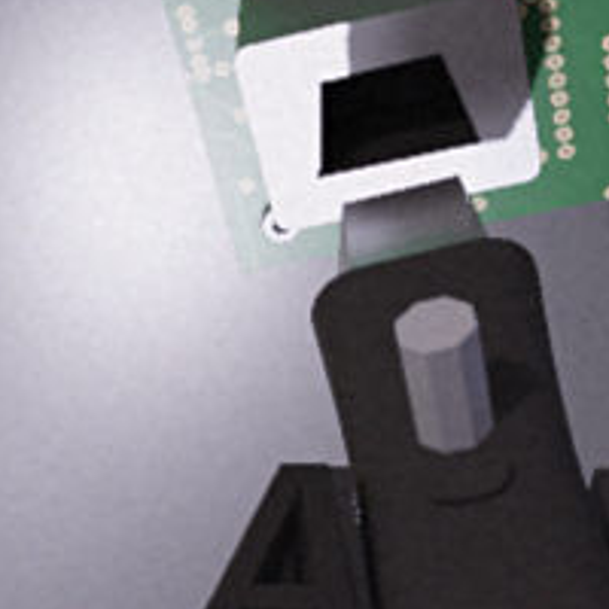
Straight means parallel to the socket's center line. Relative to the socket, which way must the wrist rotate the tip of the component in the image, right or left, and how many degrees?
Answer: Right, 5 degrees
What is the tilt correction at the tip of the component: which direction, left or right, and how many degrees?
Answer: Right, 5°
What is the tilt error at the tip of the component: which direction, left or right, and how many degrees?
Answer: Left, 5°
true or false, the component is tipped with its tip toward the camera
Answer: true
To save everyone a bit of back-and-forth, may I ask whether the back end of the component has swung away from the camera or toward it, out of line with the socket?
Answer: Away
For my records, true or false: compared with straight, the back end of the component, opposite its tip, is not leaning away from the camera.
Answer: False
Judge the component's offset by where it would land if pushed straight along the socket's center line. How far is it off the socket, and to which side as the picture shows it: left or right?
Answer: 0.8 mm to the right
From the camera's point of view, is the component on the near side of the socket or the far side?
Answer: The far side.
